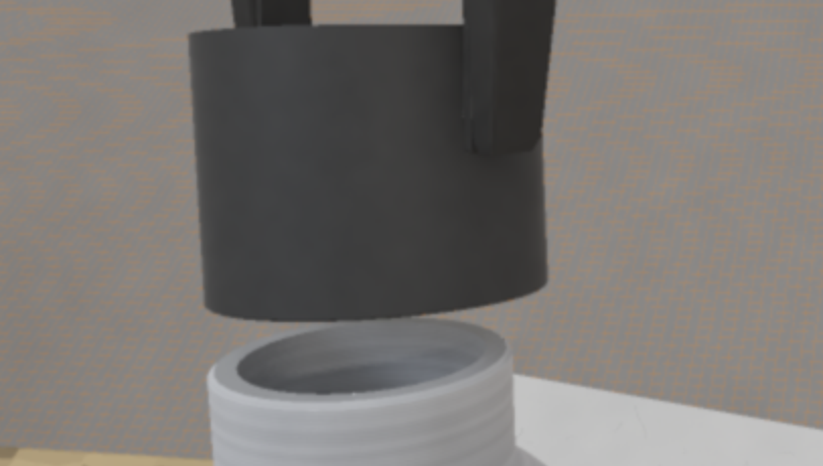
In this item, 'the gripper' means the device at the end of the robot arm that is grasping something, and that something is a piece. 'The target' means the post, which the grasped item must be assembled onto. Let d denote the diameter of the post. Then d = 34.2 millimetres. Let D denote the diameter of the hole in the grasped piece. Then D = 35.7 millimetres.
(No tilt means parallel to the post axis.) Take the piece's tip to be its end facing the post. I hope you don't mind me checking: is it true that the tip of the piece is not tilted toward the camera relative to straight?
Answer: No
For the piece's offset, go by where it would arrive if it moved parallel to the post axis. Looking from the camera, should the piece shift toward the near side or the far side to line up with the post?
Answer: Near side
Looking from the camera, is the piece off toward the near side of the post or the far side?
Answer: Far side
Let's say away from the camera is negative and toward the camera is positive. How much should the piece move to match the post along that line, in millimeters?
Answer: +1.4 mm
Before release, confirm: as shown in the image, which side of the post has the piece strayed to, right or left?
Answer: Right
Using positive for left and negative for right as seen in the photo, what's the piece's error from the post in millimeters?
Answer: -2.4 mm
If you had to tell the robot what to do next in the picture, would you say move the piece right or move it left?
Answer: I'd say move it left.
